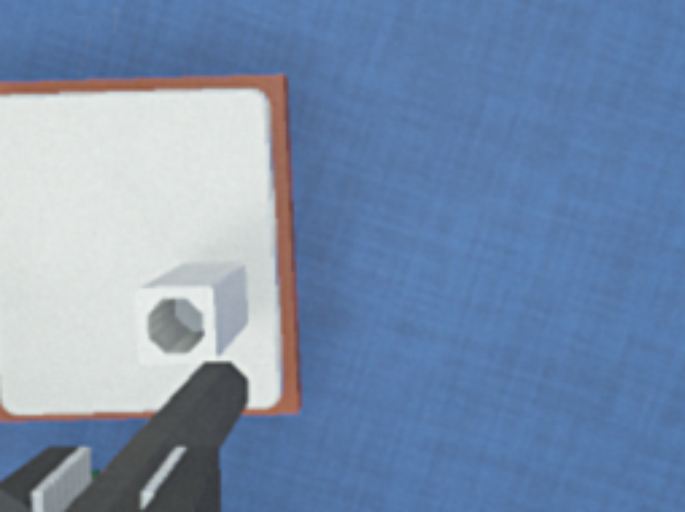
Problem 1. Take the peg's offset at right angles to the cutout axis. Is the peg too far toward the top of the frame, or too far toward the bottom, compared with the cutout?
Too far toward the bottom
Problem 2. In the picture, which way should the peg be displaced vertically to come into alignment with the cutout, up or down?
Up
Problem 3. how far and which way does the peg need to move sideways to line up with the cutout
14.0 mm left
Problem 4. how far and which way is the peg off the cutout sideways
14.0 mm right
